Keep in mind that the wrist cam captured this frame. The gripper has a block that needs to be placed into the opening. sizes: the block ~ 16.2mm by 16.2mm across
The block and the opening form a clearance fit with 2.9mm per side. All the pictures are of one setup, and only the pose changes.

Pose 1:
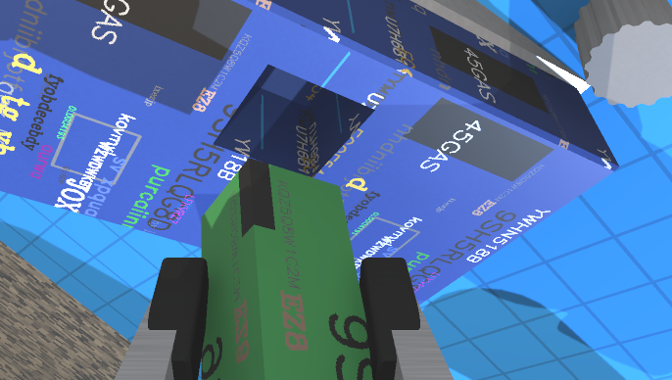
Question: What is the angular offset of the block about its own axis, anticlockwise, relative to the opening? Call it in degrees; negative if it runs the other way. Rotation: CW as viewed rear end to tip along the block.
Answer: -1
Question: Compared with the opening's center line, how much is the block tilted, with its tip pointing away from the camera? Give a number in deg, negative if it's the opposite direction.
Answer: -1
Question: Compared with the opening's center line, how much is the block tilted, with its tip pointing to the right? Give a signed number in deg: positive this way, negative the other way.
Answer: -4
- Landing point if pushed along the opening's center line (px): [268, 117]
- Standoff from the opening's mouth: 18.6 mm

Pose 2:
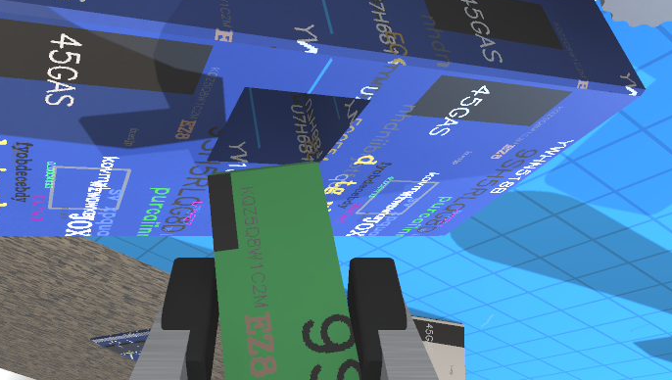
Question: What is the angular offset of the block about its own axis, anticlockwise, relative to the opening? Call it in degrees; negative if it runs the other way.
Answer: 21
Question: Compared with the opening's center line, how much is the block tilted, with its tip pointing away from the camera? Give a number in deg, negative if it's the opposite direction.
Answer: 2
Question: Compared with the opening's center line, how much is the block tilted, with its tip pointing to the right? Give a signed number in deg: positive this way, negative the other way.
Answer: 1
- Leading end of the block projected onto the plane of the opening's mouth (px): [253, 127]
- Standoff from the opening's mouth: 11.8 mm

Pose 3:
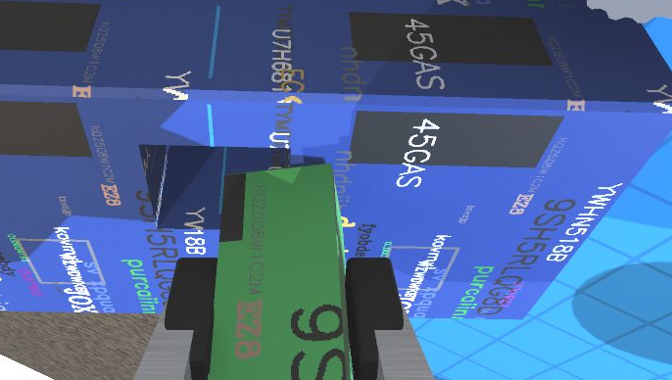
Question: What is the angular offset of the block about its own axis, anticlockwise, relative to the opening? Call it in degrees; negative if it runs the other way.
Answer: 12
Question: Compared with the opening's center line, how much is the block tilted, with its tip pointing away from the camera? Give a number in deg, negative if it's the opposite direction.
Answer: 0
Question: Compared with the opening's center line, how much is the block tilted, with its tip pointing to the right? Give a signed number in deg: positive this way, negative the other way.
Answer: 0
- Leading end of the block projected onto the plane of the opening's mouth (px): [286, 195]
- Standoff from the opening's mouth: 0.2 mm

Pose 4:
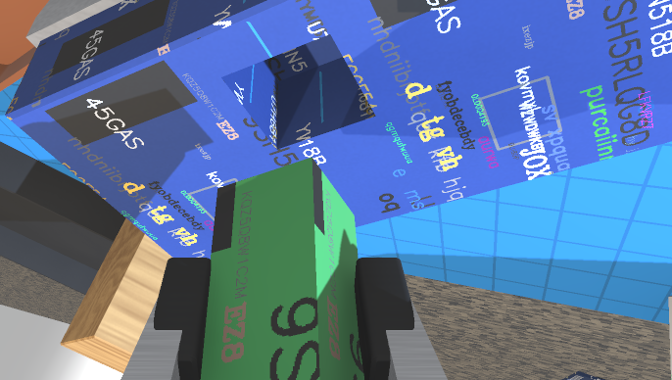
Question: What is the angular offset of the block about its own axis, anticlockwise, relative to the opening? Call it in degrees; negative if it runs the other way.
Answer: 0
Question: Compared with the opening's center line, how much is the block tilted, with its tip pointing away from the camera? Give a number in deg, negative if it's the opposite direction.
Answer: 0
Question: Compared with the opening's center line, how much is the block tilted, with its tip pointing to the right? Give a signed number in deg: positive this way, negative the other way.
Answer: -1
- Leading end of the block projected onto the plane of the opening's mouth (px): [289, 92]
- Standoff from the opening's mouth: 25.1 mm

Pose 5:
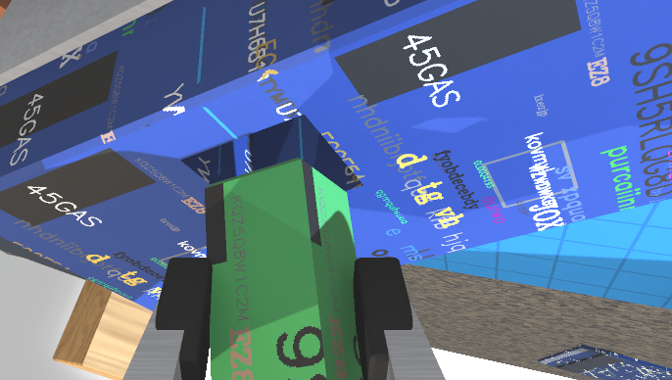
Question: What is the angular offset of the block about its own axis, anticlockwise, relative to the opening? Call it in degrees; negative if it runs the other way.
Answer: 0
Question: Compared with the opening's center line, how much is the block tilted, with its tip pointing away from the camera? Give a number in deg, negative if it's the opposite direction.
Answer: -11
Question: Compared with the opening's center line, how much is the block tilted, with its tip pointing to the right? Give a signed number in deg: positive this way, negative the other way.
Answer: -4
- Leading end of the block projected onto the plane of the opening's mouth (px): [277, 161]
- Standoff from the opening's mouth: 4.6 mm

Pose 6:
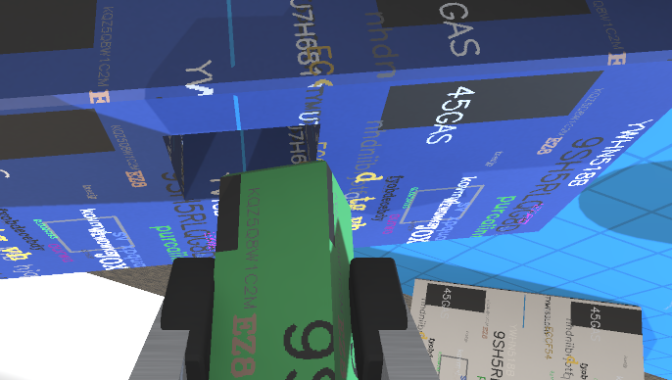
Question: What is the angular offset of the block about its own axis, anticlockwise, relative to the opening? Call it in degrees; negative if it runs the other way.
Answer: 18
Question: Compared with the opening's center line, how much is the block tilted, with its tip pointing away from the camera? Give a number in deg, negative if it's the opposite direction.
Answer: 2
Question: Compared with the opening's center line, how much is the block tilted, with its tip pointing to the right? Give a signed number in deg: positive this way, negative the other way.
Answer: 6
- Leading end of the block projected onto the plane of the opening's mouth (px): [286, 169]
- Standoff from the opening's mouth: 3.4 mm

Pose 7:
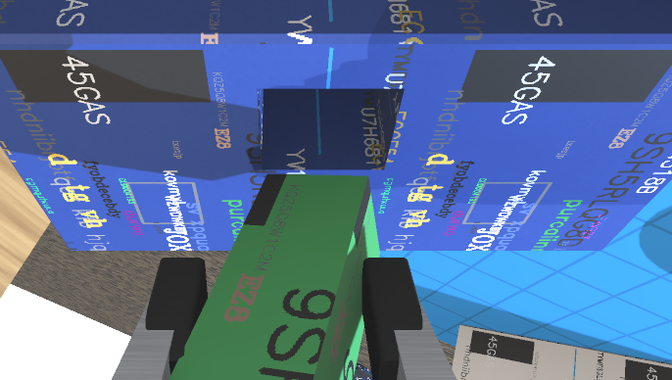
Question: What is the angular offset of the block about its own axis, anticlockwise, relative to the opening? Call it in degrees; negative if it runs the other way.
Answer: 14
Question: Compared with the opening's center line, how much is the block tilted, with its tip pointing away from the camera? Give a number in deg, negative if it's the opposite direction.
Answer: 18
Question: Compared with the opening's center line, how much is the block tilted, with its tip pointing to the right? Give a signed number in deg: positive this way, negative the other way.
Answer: 15
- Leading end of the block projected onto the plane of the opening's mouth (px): [323, 155]
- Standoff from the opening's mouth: 10.9 mm

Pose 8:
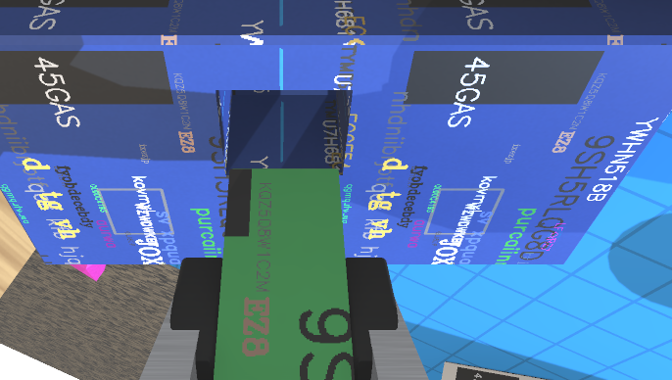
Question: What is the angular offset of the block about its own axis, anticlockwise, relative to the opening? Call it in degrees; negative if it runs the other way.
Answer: 0
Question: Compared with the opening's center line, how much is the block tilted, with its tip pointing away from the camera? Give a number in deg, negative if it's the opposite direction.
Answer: 0
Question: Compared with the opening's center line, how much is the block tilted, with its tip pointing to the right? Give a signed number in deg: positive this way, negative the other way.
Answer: 0
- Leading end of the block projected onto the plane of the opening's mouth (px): [284, 136]
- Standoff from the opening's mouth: 13.0 mm
